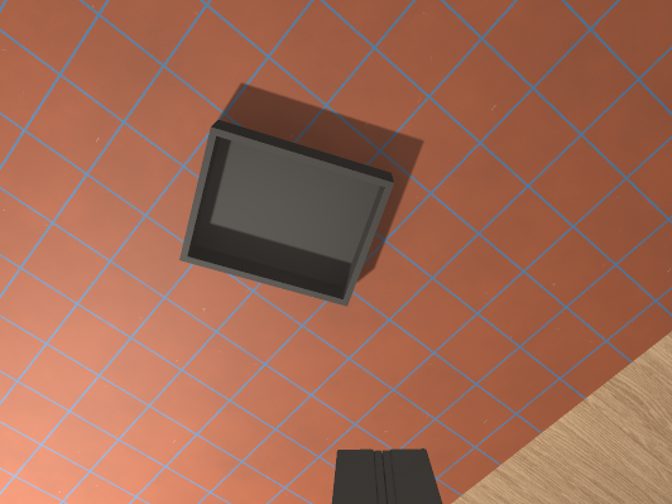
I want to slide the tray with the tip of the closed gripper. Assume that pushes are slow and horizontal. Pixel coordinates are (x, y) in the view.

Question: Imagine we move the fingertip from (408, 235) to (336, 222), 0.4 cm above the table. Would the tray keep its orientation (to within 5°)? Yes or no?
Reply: Yes
